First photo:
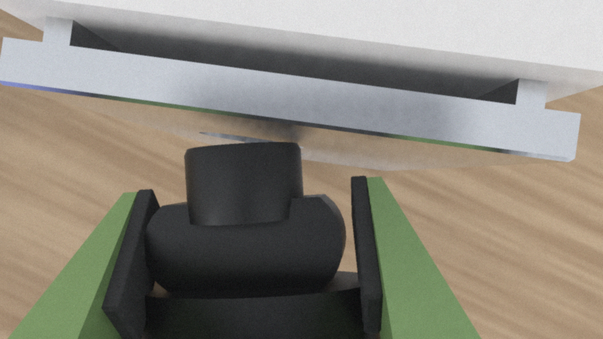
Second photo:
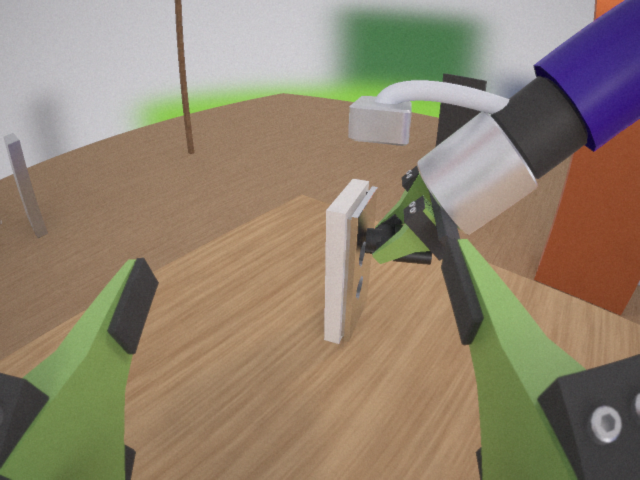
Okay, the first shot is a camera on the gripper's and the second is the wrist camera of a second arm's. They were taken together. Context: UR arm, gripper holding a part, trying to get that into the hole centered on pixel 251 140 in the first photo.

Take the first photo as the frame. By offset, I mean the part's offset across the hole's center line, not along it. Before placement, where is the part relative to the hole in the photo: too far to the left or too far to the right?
It's too far to the left.

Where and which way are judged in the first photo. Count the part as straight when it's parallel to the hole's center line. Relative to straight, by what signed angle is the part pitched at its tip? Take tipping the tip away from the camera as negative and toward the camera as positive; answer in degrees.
-2°

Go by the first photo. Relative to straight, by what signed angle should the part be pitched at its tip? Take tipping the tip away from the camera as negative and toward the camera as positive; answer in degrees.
+2°

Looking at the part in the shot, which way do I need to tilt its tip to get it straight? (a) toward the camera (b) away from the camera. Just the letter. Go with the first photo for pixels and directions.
a

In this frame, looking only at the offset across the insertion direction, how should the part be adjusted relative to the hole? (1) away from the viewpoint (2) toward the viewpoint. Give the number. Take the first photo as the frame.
1

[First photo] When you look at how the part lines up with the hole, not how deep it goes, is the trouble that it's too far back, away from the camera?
No

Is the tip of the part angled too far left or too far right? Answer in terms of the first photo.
Too far left

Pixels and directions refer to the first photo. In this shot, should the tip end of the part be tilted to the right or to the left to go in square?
It should be tilted to the right.
